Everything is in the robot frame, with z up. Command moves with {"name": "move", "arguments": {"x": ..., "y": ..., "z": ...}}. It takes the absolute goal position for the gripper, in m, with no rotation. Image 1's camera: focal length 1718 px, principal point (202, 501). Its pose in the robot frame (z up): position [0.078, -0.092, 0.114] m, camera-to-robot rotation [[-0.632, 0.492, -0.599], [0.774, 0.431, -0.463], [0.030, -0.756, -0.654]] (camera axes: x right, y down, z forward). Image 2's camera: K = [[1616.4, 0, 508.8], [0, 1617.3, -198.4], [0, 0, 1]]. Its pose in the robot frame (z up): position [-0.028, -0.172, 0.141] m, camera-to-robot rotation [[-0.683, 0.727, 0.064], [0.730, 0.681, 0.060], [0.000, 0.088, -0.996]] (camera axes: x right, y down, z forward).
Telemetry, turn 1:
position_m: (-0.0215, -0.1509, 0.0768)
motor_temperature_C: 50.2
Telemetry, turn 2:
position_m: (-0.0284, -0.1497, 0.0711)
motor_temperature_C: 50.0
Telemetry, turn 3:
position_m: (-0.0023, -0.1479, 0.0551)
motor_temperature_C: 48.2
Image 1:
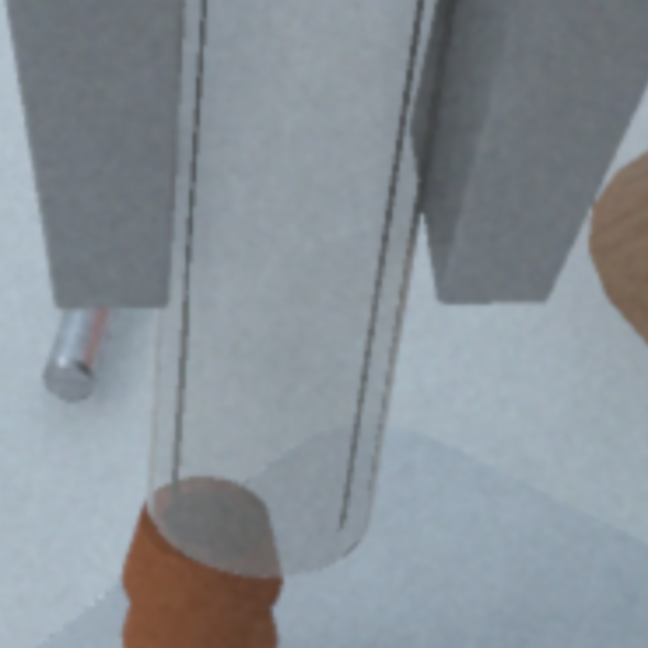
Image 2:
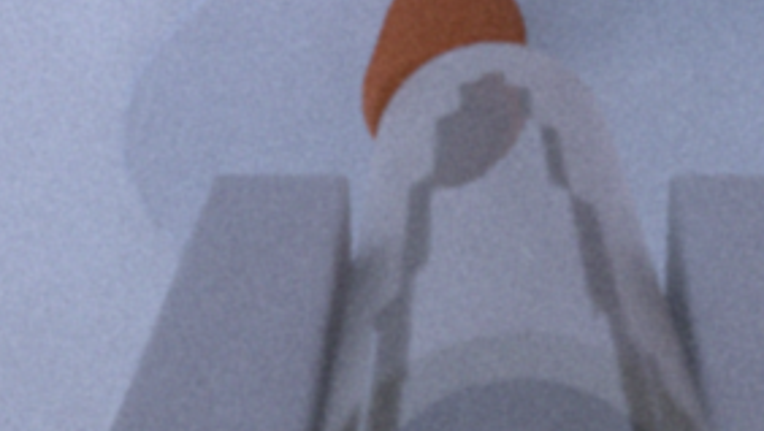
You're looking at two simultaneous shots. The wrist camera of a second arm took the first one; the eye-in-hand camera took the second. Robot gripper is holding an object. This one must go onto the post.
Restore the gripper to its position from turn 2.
{"name": "move", "arguments": {"x": -0.0284, "y": -0.1497, "z": 0.0711}}
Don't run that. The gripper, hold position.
{"name": "move", "arguments": {"x": -0.0023, "y": -0.1479, "z": 0.0551}}
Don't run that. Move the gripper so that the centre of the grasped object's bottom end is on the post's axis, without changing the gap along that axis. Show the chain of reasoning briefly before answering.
Now at (-0.0023, -0.1479, 0.0551)
Move by (0.0012, -0.0041, 0.0000)
x: -0.0023 + 0.0012 = -0.0011
y: -0.1479 - 0.0041 = -0.1520
z: 0.0551 + 0.0000 = 0.0551
So: {"name": "move", "arguments": {"x": -0.0011, "y": -0.1520, "z": 0.0551}}
